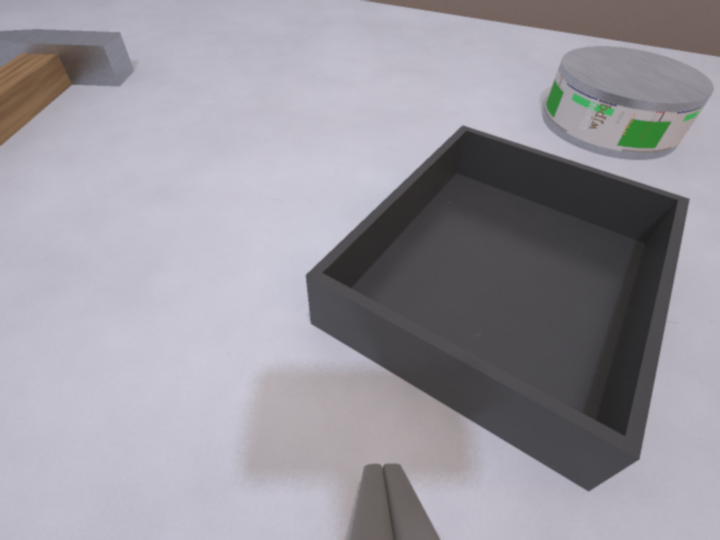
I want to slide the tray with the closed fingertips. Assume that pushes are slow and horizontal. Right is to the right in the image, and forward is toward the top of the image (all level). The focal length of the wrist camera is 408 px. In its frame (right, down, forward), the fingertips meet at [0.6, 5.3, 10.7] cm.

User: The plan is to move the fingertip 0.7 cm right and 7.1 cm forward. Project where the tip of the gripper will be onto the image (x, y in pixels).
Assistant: [394, 273]

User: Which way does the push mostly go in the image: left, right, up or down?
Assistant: up

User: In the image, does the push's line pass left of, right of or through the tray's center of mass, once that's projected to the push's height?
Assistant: Left of it

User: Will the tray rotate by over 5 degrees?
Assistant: Yes

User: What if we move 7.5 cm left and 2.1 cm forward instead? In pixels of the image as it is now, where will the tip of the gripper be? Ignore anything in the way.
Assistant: [125, 395]

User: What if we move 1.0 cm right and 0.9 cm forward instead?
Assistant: [415, 437]

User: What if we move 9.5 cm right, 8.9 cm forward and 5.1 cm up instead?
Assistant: [675, 130]

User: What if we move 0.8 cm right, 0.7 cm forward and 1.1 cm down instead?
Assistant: [407, 460]
